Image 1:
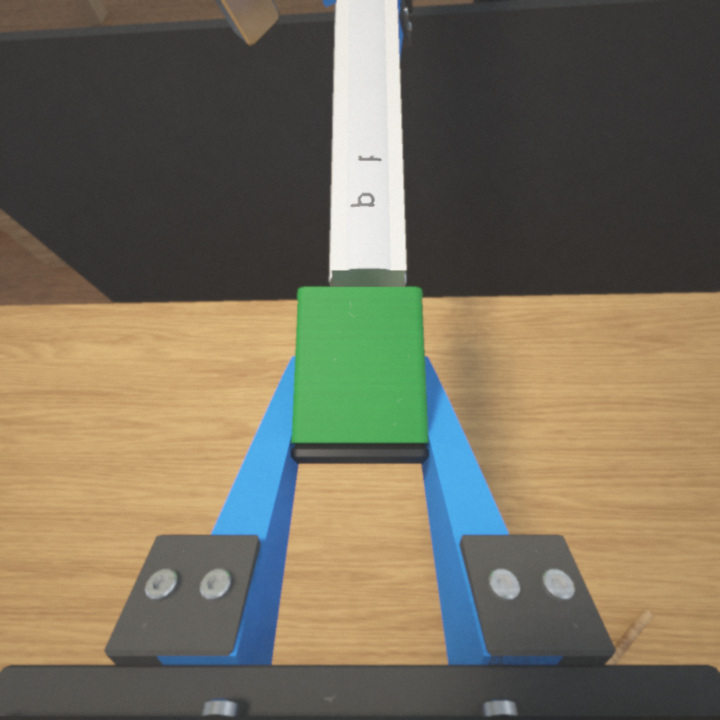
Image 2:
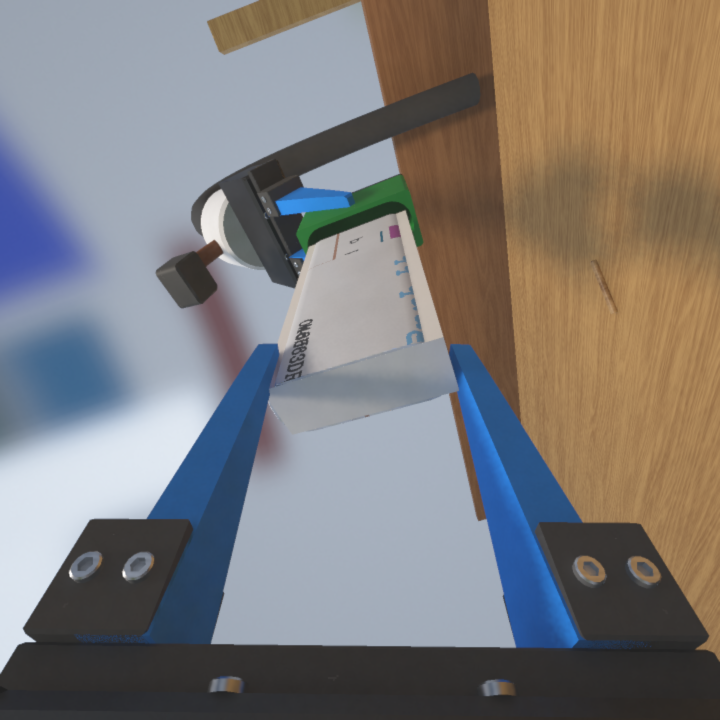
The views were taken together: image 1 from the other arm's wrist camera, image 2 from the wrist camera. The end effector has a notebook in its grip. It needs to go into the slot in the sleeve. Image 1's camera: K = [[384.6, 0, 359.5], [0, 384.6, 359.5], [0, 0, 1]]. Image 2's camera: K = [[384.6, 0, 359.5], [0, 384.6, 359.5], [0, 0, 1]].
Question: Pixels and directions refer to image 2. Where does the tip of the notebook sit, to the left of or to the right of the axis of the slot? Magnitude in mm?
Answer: 0.9 mm right
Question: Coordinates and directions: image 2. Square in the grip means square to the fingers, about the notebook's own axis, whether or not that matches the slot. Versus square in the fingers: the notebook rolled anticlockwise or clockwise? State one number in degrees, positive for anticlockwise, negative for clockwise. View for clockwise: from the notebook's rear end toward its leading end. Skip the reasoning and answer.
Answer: 21
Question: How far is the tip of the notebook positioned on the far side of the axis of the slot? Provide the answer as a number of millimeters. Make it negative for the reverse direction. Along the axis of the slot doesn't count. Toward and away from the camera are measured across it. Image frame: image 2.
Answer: 2.0
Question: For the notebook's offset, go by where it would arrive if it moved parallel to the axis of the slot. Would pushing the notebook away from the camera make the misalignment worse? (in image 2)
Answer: Yes
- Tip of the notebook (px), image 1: (366, 308)
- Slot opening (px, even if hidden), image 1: (359, 330)
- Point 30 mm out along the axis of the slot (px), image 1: (359, 251)
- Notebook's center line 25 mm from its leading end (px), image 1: (366, 244)
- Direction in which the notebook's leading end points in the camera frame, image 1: [0.00, 0.97, -0.25]
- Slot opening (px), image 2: (360, 238)
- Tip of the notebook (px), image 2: (361, 246)
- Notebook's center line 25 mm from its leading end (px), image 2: (361, 264)
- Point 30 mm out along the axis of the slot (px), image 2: (359, 258)
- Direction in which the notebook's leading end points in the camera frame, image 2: [0.01, -0.59, 0.80]
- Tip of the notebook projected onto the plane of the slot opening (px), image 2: (361, 241)
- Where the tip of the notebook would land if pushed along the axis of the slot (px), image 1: (366, 330)
